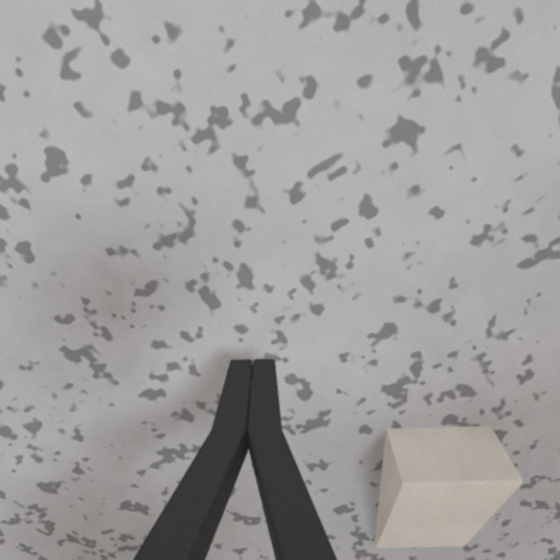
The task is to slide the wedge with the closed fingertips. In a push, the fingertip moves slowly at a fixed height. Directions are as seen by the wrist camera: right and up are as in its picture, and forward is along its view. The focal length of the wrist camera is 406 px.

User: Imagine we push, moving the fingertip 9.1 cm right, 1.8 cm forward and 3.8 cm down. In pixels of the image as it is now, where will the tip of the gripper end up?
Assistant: (520, 470)

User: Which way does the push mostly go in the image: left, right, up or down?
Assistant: right

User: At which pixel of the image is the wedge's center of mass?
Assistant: (436, 492)

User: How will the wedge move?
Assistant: It slides, and turns clockwise by about 15° (seen from above).
